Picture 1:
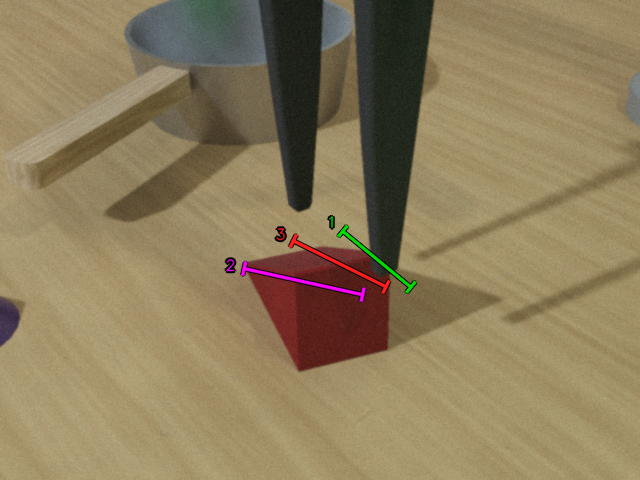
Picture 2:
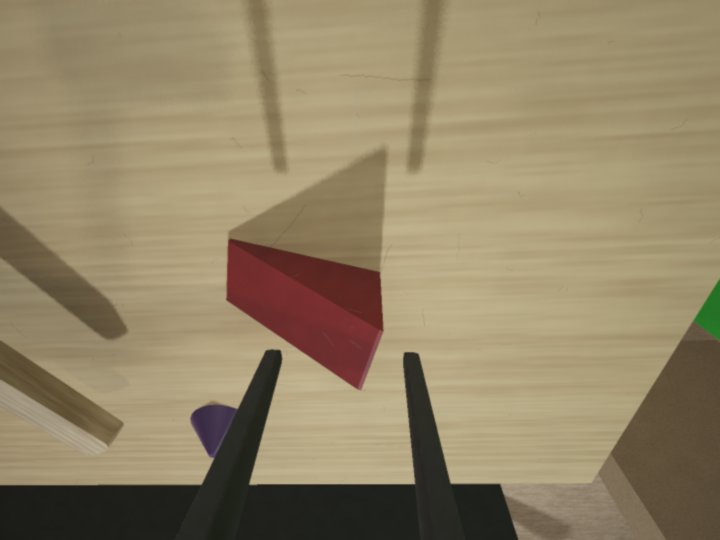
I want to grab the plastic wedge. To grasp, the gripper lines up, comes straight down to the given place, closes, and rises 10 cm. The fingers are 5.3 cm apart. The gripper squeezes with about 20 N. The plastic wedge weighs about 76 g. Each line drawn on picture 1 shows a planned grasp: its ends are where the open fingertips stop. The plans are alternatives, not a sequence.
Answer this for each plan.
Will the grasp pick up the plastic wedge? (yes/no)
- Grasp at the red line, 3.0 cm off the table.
no
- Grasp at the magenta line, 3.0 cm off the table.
no
